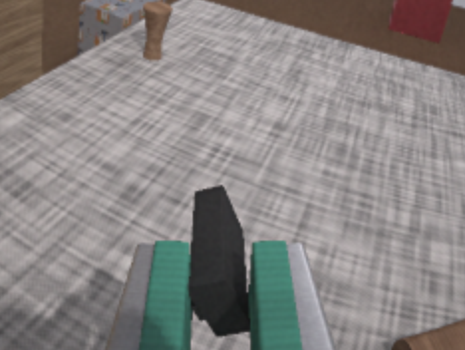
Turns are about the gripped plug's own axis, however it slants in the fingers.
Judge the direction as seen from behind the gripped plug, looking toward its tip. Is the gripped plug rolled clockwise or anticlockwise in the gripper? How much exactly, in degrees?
18 deg anticlockwise
